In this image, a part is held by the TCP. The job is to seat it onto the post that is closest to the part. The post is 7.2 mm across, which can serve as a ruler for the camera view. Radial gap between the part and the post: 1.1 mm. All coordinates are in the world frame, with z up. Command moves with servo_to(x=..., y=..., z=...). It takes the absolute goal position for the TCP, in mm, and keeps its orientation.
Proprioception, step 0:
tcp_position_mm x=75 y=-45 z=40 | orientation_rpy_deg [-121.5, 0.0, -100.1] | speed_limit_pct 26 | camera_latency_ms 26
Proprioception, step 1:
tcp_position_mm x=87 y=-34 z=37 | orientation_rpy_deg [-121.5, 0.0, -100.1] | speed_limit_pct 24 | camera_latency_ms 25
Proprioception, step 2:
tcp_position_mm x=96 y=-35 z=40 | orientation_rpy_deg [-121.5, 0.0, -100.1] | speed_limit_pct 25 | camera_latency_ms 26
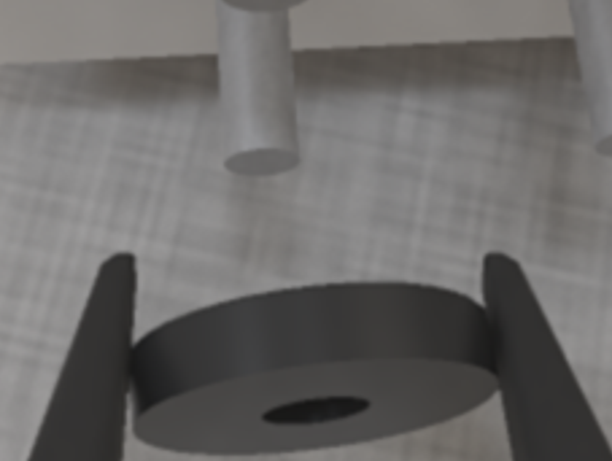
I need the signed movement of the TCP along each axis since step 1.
x=9 y=-1 z=3
